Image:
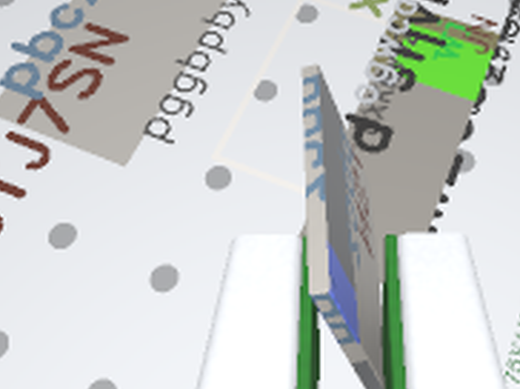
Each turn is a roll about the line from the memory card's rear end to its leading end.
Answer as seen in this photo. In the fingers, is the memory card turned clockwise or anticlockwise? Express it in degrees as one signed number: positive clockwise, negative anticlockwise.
-16

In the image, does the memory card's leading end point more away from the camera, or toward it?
away

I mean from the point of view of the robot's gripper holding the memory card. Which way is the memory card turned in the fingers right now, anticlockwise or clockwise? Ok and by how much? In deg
anticlockwise, 16°
